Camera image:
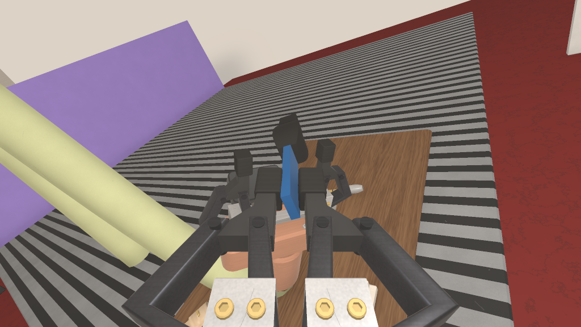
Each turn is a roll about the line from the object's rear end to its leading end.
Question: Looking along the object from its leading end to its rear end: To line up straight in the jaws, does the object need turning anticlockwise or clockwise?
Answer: Anticlockwise
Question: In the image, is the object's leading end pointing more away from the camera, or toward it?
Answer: Away
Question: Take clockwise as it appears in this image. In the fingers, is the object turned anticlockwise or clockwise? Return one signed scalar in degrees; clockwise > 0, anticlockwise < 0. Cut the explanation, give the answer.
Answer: -19.0
